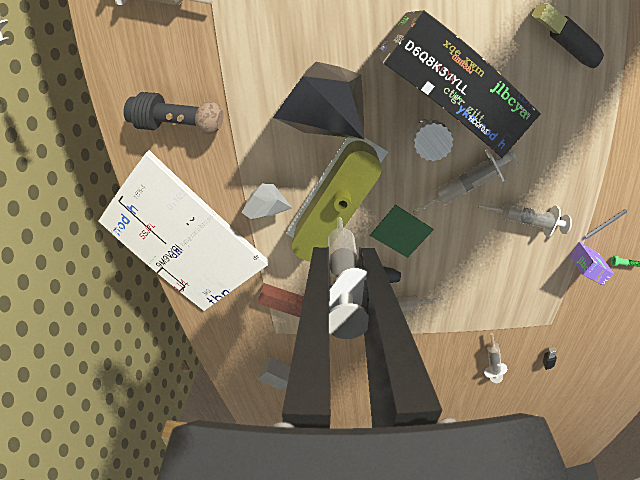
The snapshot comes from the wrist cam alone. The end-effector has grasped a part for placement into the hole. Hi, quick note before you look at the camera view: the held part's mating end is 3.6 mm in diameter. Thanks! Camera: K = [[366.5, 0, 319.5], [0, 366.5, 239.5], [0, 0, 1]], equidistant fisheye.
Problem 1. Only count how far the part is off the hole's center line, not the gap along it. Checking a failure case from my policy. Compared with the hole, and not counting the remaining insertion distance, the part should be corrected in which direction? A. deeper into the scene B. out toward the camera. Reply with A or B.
A
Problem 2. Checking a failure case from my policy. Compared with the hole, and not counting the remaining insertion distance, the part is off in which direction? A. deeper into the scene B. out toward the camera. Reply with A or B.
B
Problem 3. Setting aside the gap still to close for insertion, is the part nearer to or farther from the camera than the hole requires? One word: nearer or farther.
nearer
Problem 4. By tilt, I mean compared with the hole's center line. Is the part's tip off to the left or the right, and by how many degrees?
The left, 2.0°
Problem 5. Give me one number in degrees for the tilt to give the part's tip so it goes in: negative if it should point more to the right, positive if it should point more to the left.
-2.0°
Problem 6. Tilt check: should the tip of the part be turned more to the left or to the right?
right
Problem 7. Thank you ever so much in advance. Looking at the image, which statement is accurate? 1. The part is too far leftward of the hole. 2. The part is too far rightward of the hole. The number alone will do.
1
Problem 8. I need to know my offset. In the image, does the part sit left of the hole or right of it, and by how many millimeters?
Left of it, 2.1 mm
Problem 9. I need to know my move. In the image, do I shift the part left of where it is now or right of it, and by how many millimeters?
Right of it, 2.1 mm
